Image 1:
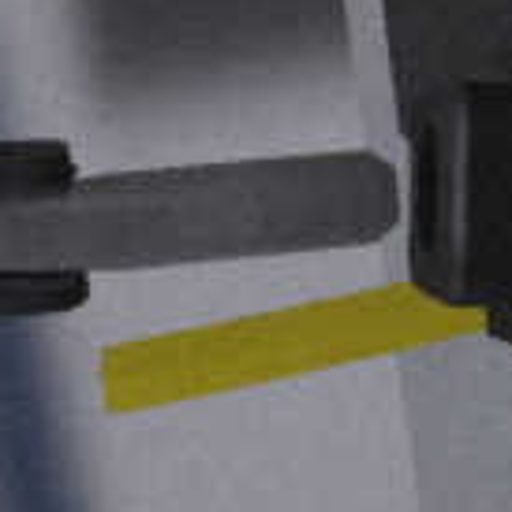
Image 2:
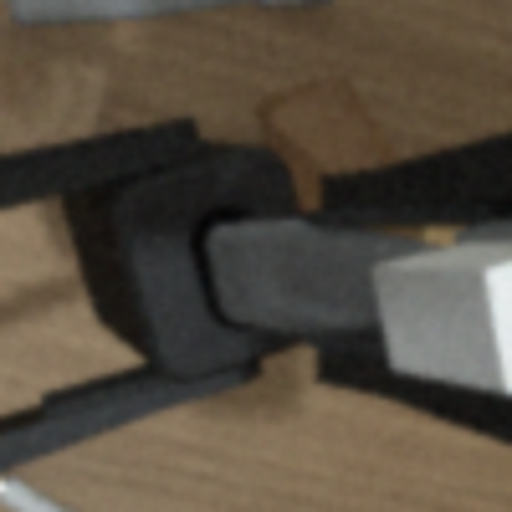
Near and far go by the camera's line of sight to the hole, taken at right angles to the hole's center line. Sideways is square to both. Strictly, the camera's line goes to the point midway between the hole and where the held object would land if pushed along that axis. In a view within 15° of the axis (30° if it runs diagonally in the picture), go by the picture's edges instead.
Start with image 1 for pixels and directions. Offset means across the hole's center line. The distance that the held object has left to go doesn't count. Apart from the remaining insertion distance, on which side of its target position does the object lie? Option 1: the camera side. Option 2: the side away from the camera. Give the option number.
1

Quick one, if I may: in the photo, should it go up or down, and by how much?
Up, 1.0 mm

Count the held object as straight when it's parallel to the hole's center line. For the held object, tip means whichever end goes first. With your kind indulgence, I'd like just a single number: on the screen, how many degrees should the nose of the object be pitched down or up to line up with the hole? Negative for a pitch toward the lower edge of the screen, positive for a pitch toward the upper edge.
-7°

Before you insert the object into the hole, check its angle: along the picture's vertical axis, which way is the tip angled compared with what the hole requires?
Up

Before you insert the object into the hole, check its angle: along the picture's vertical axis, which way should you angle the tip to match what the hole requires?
Down
